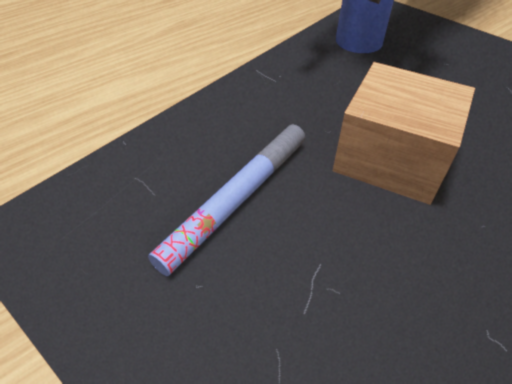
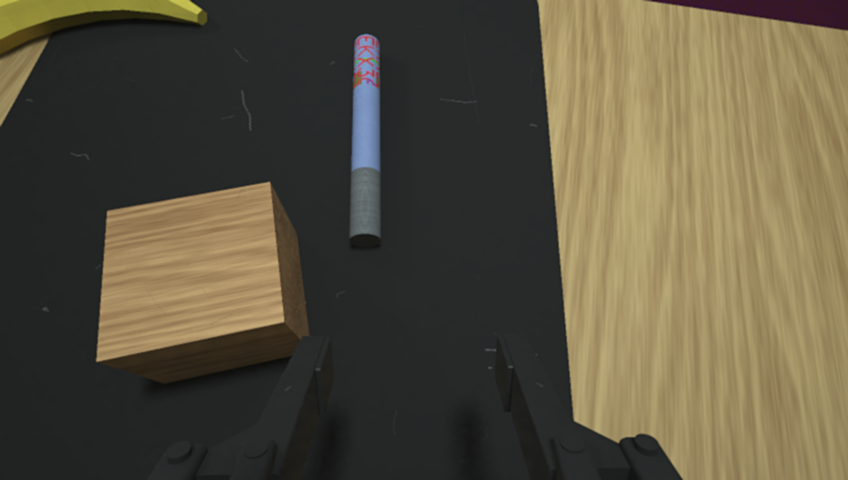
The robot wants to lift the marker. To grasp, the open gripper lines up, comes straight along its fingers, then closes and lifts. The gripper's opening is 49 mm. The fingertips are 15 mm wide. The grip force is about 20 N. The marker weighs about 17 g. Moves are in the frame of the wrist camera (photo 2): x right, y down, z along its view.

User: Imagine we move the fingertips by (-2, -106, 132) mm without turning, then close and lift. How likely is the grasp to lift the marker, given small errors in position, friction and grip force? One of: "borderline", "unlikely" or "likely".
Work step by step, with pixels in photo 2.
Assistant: Open fingertips: (374, 117) and (458, 117)
Their height above the table: 11 mm
Way in: a finger hits the marker at (364, 133).
Answer: unlikely
